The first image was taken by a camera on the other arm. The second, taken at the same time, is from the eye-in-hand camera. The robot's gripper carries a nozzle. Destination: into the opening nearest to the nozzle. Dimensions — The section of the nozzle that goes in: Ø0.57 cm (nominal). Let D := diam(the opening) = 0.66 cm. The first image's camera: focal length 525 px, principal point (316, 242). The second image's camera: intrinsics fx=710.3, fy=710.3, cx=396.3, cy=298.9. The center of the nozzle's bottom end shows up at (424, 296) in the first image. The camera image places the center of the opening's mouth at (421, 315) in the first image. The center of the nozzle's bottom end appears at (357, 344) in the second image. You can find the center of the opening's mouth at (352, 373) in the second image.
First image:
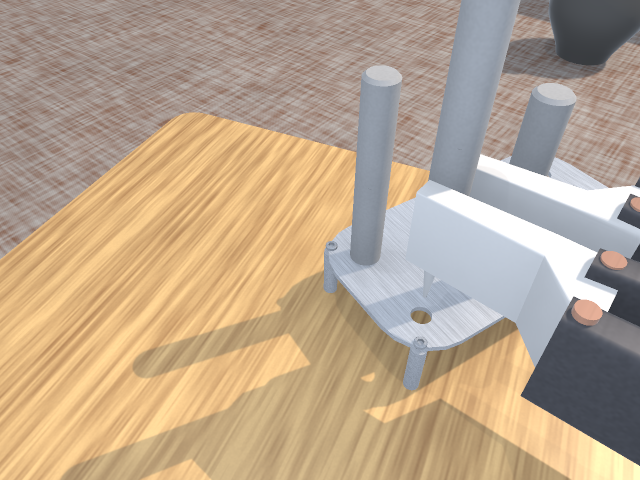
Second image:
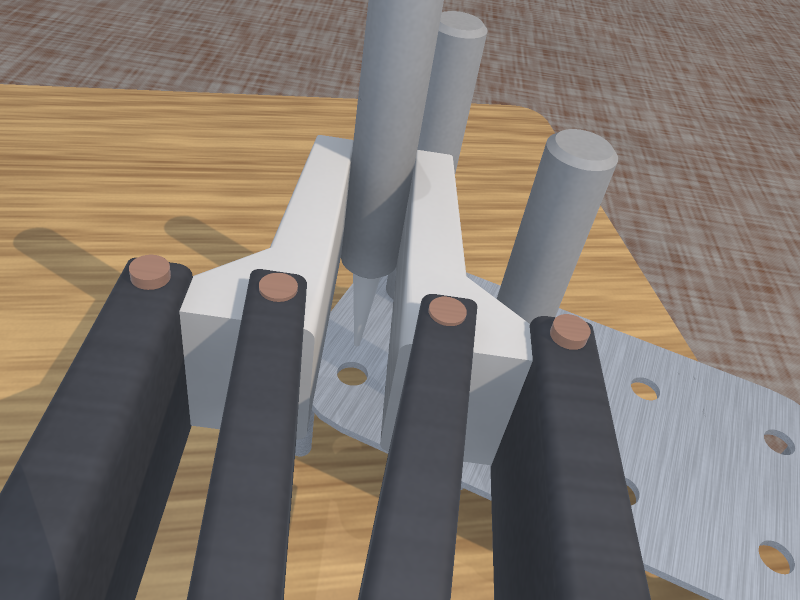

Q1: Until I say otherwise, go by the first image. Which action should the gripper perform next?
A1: It's lined up and straight, so guide it straight in.
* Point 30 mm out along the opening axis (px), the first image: (437, 245)
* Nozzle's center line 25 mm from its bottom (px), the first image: (438, 234)
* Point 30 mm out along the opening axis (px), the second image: (367, 265)
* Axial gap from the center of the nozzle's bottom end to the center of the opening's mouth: 8.8 mm
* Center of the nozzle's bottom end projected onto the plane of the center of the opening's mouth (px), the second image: (352, 372)
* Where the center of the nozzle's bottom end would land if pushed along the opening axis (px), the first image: (420, 314)
